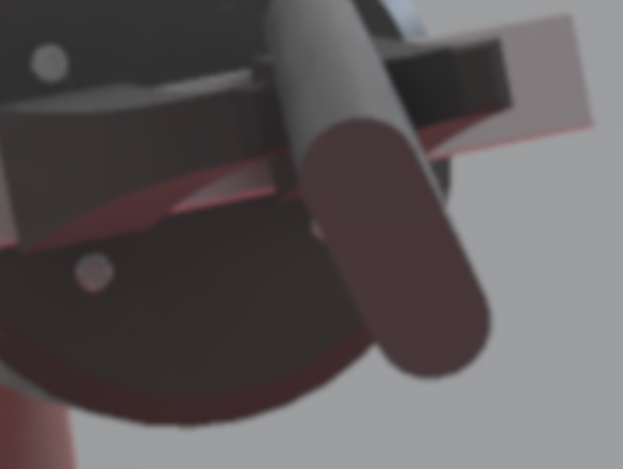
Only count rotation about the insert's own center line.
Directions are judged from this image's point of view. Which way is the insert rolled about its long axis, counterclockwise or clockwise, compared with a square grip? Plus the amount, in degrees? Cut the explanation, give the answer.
counterclockwise, 18°
